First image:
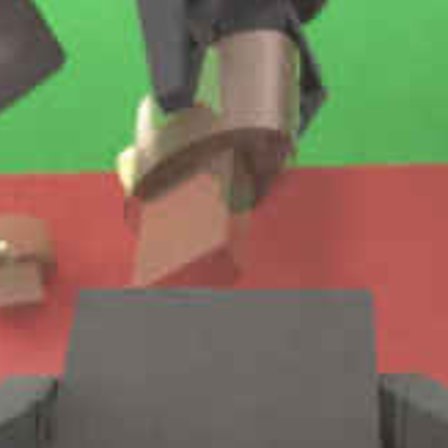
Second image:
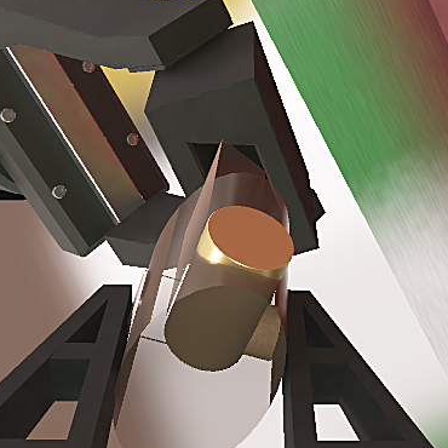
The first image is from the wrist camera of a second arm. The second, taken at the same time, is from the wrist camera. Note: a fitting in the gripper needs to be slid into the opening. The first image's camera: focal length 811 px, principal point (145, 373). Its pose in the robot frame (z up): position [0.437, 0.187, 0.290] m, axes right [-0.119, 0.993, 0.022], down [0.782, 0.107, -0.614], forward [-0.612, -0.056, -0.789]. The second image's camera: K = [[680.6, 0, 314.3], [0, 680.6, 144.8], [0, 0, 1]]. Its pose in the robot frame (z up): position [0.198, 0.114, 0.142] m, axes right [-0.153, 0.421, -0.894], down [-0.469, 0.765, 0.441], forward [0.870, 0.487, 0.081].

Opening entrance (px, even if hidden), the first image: (229, 333)
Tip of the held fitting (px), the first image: (195, 281)
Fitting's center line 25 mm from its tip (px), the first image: (205, 185)
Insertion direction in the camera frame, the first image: [-0.12, 0.83, -0.55]
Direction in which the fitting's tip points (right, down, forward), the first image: [-0.11, 0.86, -0.49]
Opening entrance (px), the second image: (240, 187)
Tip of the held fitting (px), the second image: (228, 192)
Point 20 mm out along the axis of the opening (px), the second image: (240, 239)
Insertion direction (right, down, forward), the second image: [-0.08, -0.50, 0.86]
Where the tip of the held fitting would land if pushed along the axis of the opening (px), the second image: (229, 162)
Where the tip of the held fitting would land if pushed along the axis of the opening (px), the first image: (189, 332)

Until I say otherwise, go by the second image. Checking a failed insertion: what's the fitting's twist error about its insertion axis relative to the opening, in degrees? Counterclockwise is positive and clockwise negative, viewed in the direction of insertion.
-39°

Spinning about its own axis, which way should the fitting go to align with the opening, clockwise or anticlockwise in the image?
It should go anticlockwise.

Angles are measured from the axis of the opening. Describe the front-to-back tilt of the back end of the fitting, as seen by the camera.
Leaning away from the camera

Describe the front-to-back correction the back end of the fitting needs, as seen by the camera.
Leaning toward the camera

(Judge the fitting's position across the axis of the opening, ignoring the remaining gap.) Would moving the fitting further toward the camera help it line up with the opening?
No

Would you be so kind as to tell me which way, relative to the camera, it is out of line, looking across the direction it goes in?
Toward the camera

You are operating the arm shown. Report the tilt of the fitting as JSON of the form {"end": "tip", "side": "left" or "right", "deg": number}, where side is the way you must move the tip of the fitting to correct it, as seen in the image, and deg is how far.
{"end": "tip", "side": "left", "deg": 4}

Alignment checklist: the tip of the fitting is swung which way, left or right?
right

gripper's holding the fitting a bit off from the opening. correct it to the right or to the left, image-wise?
to the right

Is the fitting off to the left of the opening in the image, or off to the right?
It's off to the left.
